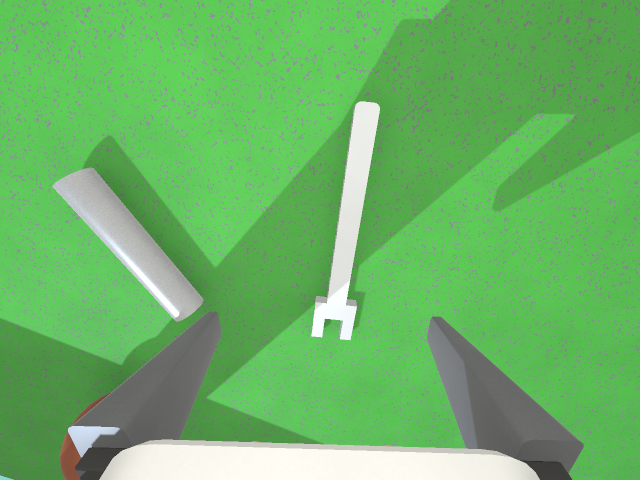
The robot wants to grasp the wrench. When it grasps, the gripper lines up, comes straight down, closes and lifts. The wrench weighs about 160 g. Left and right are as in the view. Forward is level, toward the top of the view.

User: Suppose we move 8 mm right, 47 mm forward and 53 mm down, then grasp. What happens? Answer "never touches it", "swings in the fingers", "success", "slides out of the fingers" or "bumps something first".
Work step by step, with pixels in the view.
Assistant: Open fingertips: [250, 208] and [424, 211]
Their height above the table: 5 mm
Way in: clear.
The fingers overlap it by 3 mm from their tips.
Width at the pads: 12 mm
Once gripped, the pads press on it head-on.
Weight: about 160 g
Center of mass: [344, 248], 27 mm horizontally from the middle of where it's gripped
The pads can hold that.
Answer: success
